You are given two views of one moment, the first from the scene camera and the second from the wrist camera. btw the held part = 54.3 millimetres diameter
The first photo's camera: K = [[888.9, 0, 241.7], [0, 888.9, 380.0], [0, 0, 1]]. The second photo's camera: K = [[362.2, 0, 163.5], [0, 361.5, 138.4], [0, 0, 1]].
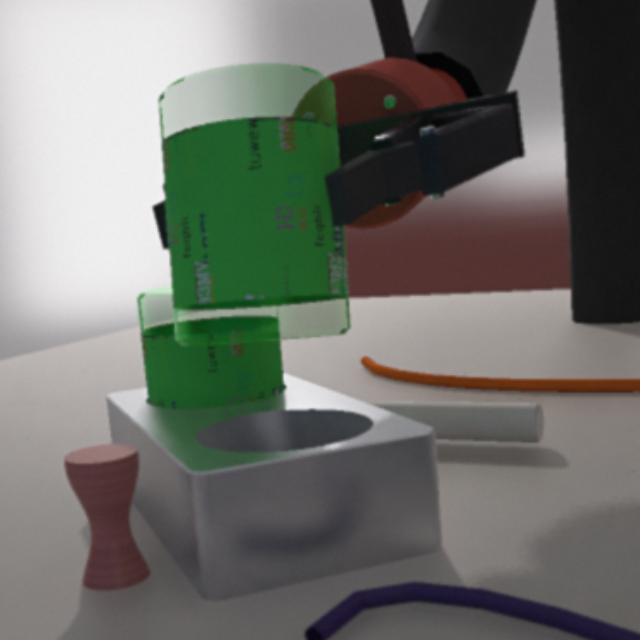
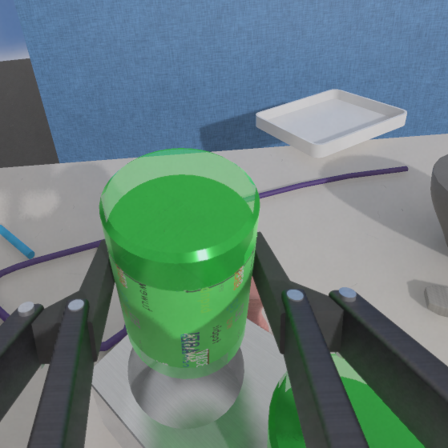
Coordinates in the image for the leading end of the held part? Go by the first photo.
(263, 340)
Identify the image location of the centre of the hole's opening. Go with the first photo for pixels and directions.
(284, 428)
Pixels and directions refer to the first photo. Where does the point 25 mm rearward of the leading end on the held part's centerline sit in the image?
(257, 259)
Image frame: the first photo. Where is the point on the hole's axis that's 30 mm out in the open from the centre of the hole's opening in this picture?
(275, 335)
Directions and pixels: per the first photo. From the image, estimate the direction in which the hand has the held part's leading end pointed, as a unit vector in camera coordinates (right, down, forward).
[0.07, 1.00, 0.03]
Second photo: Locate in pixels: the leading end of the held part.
(185, 315)
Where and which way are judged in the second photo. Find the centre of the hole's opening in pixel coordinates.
(185, 361)
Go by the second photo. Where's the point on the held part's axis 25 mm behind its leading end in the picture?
(183, 283)
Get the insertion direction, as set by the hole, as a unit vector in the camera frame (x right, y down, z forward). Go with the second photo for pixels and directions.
[0.11, 0.89, 0.45]
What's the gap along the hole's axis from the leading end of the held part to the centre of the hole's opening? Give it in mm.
28.9 mm
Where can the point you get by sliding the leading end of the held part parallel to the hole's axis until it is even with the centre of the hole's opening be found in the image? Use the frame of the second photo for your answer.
(190, 354)
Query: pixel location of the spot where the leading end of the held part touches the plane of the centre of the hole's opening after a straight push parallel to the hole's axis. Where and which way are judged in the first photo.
(271, 431)
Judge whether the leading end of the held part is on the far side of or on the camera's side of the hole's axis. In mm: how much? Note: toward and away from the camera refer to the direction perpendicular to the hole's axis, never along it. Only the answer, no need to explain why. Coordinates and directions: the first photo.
1.8 mm to the camera's side
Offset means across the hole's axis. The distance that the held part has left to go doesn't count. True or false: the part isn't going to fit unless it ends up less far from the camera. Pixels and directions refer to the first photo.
False
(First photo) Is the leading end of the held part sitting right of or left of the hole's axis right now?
Left
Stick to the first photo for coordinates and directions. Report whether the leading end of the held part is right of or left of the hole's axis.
Left
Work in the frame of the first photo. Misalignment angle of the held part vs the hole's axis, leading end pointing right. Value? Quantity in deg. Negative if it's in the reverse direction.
-1
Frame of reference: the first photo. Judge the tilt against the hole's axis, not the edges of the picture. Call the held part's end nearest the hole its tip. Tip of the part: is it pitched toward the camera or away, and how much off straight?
Toward, 8°
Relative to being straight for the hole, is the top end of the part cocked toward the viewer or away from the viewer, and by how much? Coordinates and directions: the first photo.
Away from the viewer, 8°
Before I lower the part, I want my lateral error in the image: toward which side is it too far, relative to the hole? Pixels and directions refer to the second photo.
The right.
